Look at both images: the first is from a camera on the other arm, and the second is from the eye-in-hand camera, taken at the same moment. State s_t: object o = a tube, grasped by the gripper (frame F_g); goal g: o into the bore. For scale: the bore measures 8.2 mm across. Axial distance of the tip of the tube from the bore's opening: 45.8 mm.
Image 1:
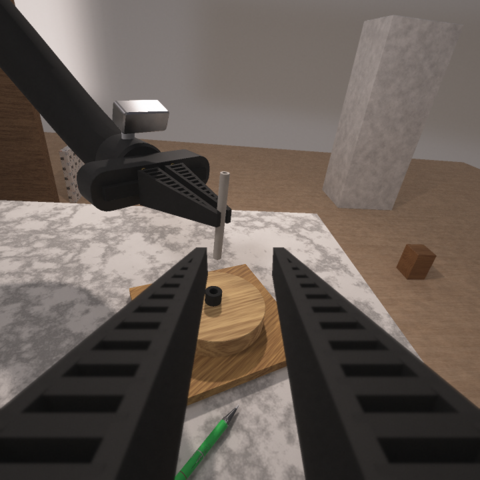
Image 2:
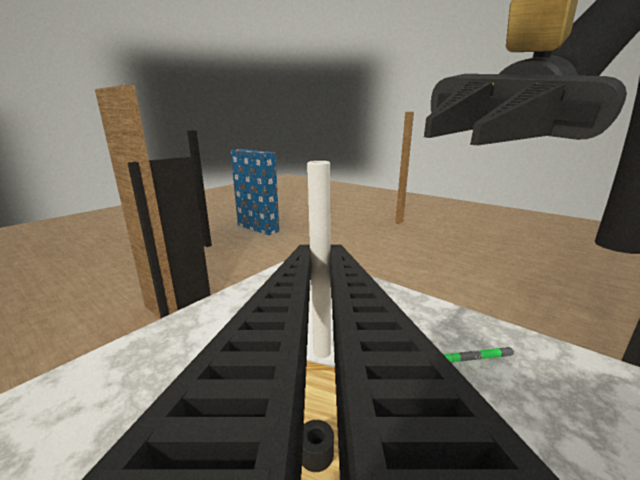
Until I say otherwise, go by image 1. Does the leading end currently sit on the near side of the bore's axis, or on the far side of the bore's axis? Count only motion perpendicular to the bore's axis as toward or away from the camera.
near side
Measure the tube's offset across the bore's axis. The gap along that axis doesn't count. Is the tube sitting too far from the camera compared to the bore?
No
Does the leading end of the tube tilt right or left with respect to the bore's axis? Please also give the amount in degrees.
left, 1 degree
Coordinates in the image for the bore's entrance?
(213, 291)
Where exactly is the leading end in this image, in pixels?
(217, 257)
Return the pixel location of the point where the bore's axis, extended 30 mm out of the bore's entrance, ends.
(215, 267)
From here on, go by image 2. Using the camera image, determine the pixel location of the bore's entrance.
(316, 435)
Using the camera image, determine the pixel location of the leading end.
(322, 352)
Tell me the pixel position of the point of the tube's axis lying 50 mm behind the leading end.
(320, 247)
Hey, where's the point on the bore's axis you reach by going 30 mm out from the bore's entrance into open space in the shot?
(315, 387)
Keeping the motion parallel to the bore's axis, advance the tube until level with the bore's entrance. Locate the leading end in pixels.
(322, 426)
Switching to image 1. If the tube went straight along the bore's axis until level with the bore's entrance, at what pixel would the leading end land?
(214, 294)
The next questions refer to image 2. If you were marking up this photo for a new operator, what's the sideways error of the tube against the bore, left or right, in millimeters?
Right, 2.9 mm
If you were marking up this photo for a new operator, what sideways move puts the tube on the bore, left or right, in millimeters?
Left, 2.9 mm
